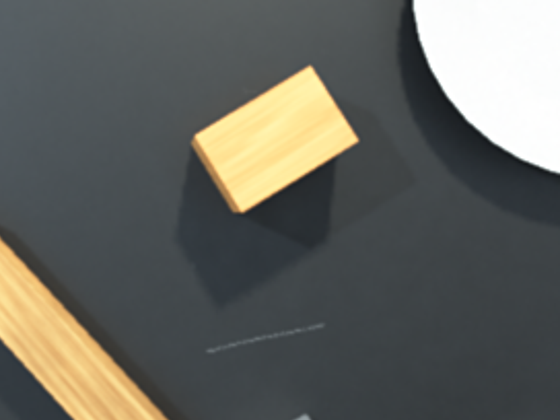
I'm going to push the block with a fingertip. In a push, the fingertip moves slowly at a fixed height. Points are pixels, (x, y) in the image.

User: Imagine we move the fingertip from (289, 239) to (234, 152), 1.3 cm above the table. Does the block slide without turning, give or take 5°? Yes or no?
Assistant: No

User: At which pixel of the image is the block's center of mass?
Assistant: (270, 142)

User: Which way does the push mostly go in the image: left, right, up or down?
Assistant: up
